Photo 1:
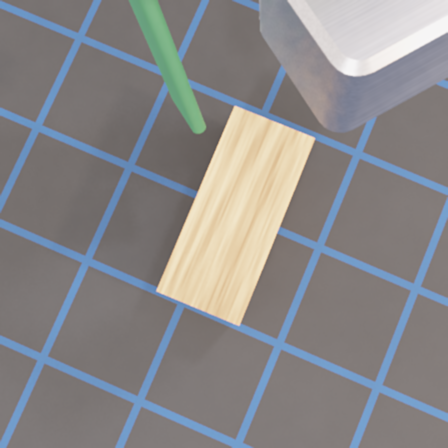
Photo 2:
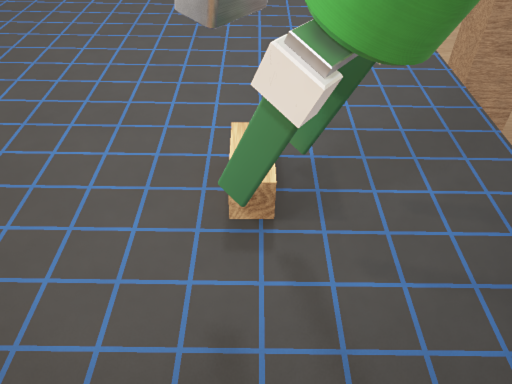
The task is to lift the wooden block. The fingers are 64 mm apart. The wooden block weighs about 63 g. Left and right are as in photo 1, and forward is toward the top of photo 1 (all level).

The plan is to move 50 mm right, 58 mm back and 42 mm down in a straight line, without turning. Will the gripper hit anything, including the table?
Yes.
